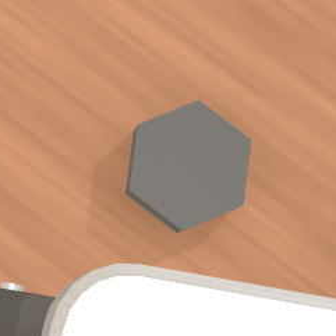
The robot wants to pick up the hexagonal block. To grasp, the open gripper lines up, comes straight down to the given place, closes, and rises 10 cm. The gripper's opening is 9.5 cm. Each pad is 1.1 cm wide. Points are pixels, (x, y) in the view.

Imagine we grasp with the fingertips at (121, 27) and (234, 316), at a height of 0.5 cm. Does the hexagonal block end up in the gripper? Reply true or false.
true
